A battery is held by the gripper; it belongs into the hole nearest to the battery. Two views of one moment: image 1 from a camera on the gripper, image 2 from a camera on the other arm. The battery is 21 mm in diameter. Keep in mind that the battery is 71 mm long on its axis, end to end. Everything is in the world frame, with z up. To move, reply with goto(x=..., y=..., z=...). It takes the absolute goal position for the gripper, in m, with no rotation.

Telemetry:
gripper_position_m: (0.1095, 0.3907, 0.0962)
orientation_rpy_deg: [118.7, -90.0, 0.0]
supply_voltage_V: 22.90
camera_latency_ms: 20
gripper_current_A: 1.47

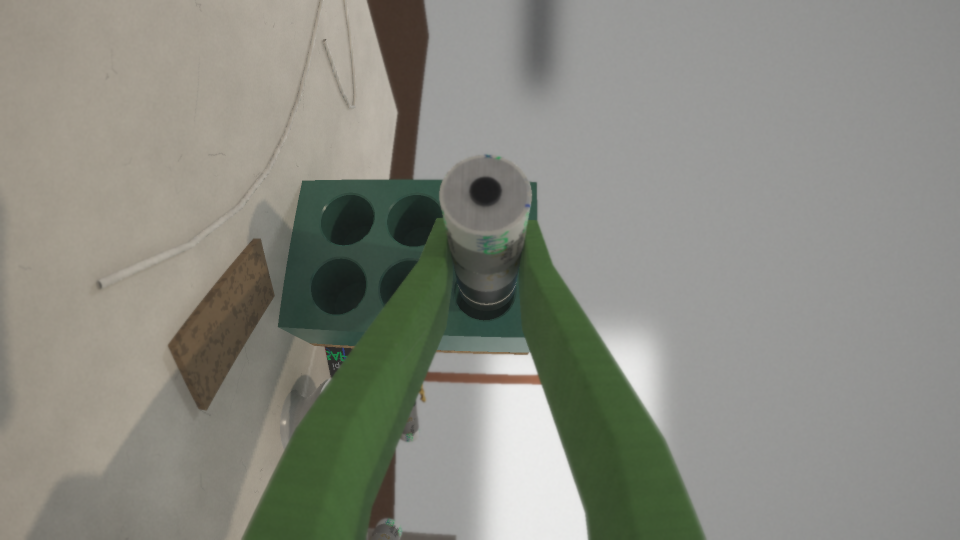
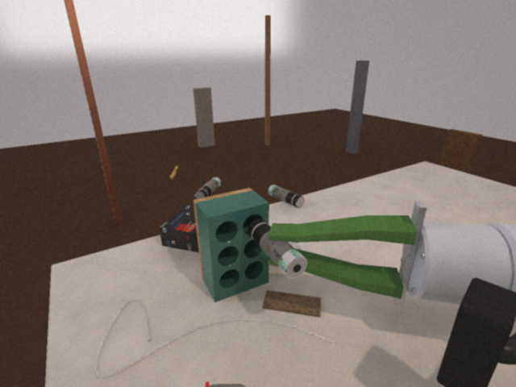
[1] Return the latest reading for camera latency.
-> 20 ms
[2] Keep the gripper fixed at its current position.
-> goto(x=0.1095, y=0.3907, z=0.0962)
